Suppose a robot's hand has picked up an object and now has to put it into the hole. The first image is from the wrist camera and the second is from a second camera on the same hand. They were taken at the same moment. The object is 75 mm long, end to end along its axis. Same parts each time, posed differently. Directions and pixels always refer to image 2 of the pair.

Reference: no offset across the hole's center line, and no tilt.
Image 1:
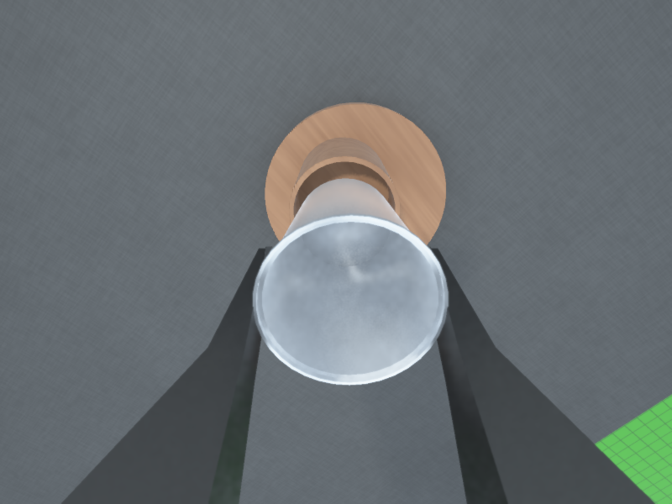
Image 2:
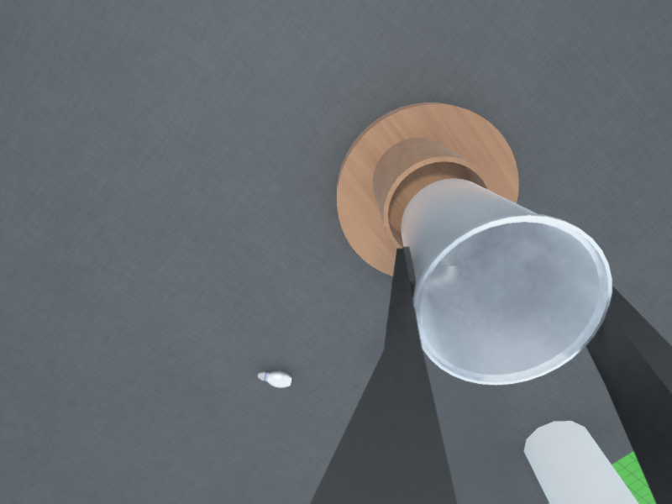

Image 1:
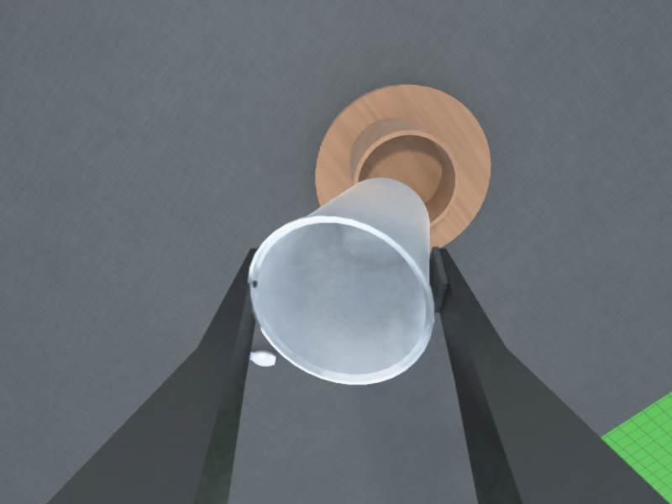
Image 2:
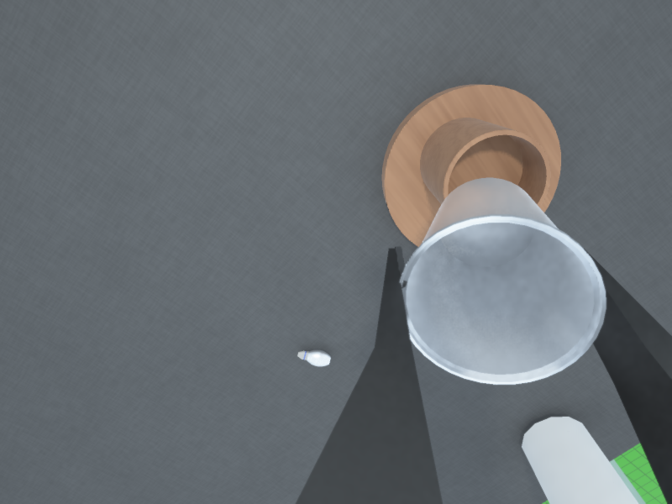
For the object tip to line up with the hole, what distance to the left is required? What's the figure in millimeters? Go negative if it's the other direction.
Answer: -17.0
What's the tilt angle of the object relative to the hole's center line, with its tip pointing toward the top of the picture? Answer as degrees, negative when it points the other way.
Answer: 1
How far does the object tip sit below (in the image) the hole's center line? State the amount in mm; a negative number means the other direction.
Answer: 9.9
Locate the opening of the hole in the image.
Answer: (496, 185)
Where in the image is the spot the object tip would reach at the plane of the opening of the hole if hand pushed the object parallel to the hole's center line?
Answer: (463, 202)

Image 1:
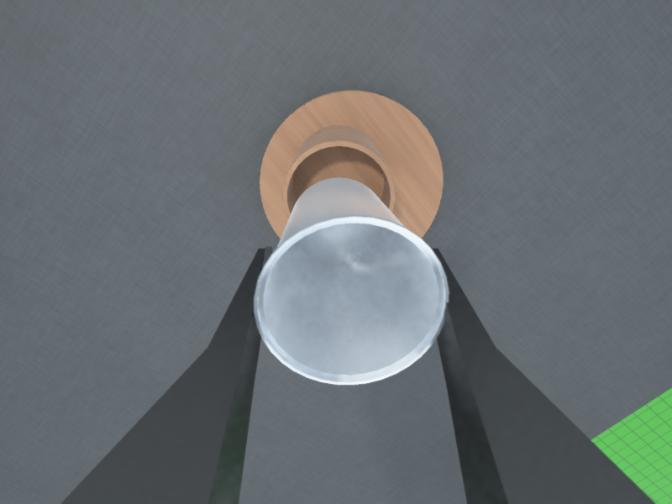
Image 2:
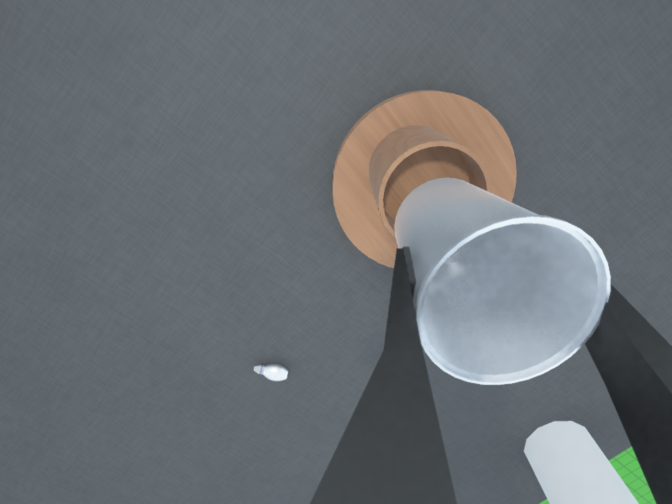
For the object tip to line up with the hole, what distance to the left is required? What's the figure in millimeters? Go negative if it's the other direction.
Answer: -0.4
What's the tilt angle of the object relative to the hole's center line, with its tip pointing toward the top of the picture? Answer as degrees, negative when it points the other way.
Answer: 1
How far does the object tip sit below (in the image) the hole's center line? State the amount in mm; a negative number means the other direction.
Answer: 7.1
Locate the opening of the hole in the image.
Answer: (434, 198)
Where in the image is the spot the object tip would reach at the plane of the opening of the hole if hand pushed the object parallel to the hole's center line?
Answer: (432, 212)

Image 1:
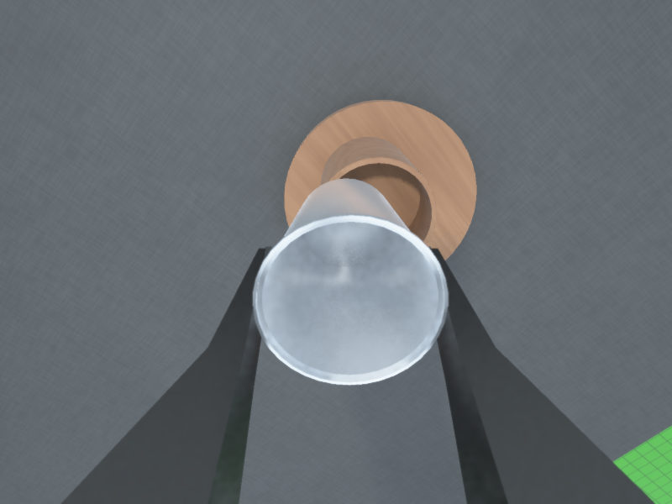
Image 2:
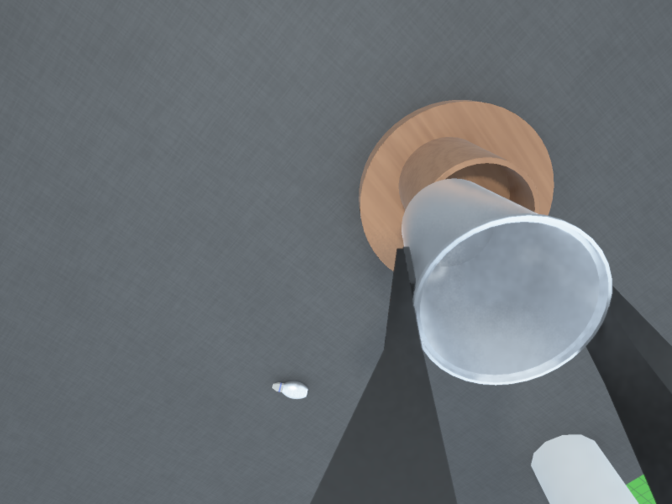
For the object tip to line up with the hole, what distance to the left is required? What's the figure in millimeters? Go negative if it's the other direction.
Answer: -14.9
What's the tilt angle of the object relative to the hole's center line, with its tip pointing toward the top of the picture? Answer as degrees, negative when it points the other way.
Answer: 0
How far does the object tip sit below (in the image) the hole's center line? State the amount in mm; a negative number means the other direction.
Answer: 2.5
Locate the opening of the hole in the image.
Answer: (478, 218)
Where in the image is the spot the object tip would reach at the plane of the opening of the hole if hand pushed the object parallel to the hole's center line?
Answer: (447, 223)

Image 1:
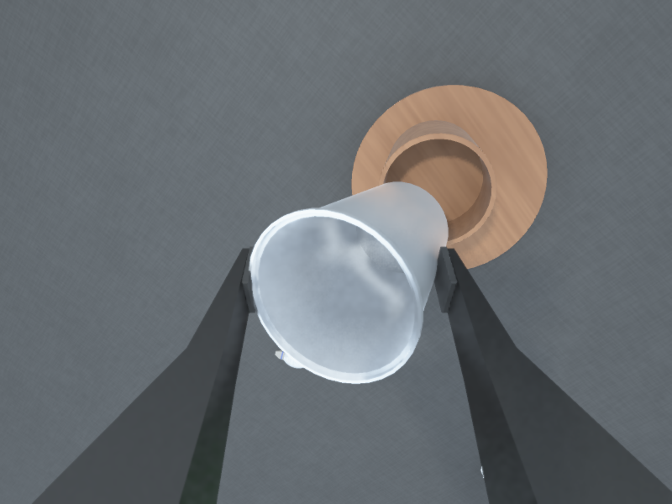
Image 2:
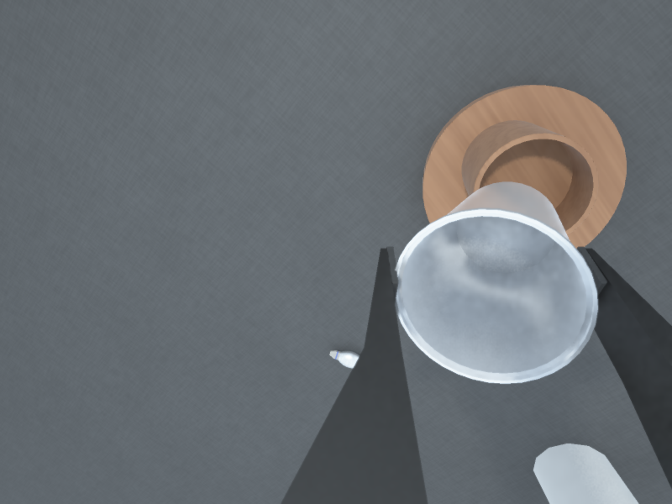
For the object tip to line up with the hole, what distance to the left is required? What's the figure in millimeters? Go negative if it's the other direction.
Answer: -16.0
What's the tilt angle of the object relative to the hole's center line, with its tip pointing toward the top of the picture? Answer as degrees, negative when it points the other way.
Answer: 0
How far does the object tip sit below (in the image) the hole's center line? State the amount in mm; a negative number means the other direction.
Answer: 12.2
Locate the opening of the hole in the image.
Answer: (533, 193)
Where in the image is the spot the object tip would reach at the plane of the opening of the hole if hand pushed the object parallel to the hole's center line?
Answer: (496, 214)
